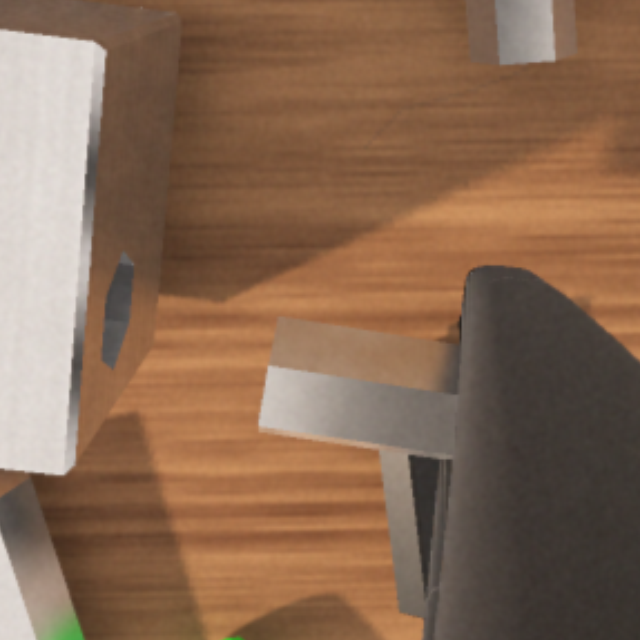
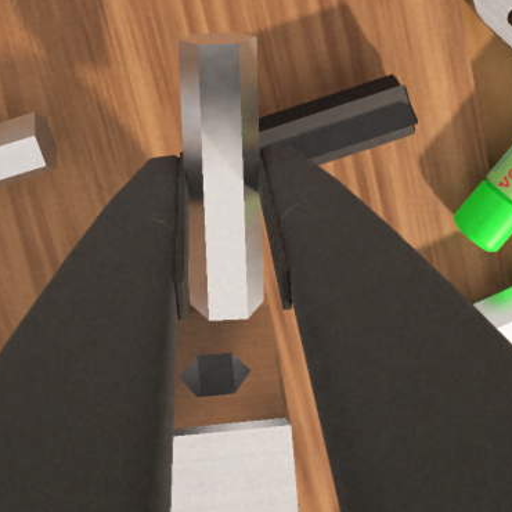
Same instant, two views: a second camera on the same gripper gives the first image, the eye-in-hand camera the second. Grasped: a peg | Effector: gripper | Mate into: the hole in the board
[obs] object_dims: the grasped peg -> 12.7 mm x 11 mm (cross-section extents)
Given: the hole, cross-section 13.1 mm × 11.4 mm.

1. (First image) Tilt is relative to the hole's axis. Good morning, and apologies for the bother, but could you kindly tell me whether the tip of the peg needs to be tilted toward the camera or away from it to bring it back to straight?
Away

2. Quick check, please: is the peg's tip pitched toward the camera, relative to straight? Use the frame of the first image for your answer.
Yes

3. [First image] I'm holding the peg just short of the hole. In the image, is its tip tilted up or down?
Up

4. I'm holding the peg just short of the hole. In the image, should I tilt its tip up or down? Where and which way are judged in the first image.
Down

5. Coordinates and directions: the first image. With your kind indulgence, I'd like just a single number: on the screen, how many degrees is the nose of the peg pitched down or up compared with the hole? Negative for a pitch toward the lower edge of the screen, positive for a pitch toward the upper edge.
+2°

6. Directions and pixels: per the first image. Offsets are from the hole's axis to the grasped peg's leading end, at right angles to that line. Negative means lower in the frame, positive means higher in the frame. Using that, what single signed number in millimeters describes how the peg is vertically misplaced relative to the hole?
-5 mm

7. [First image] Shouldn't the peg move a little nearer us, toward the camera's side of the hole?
No
